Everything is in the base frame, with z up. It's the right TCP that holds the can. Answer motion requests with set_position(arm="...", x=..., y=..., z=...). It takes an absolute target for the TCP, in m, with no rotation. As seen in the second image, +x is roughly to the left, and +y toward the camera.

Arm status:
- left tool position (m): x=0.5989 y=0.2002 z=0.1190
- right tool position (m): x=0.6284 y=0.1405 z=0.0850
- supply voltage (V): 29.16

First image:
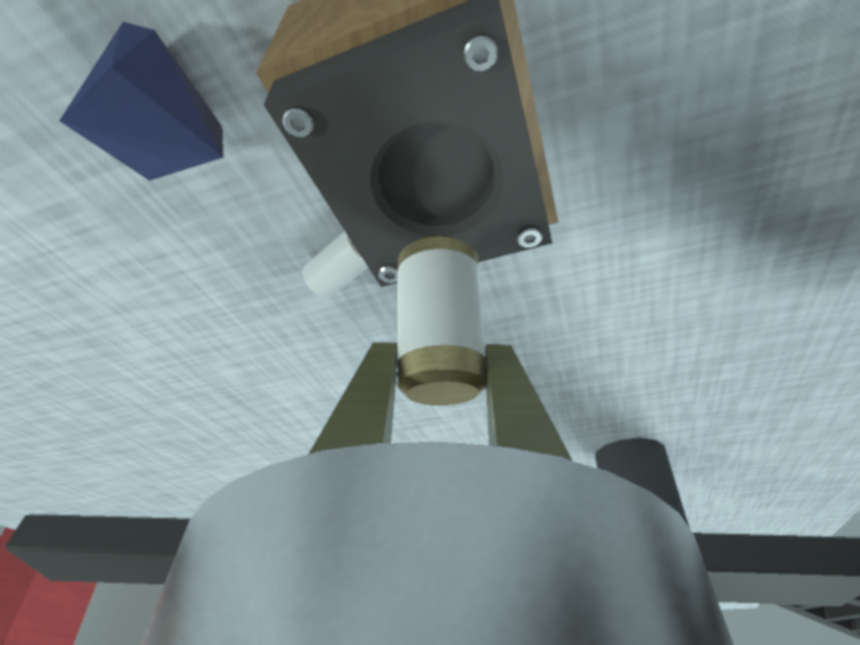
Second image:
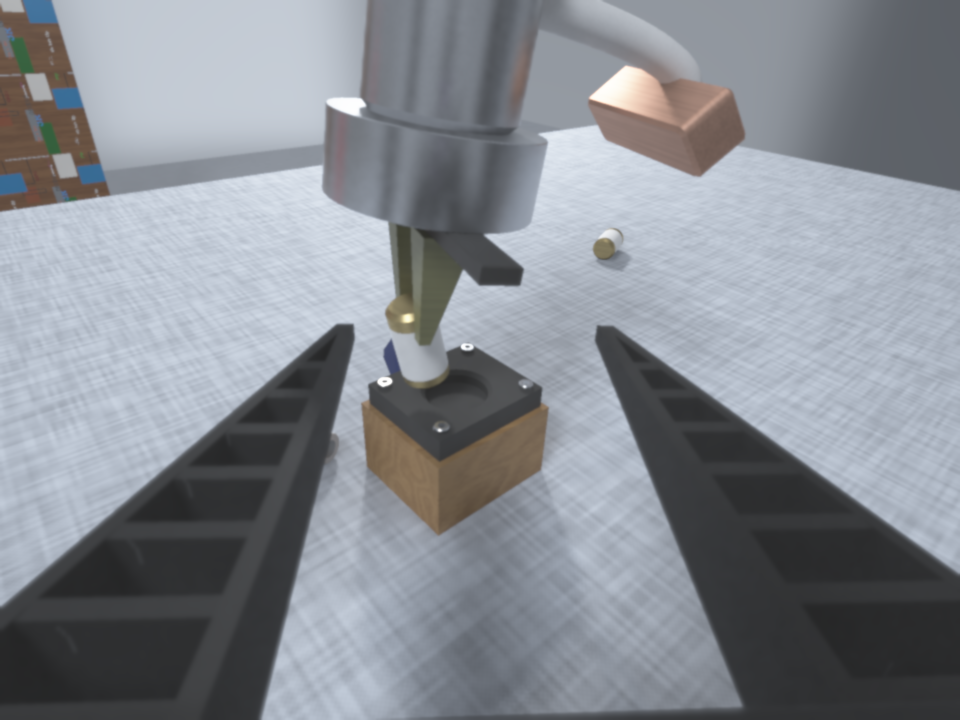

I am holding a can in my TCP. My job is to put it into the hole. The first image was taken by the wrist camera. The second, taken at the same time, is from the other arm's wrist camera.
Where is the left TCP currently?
x=0.5989 y=0.2002 z=0.1190

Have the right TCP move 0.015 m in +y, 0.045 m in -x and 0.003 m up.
set_position(arm="right", x=0.5834, y=0.1555, z=0.0880)
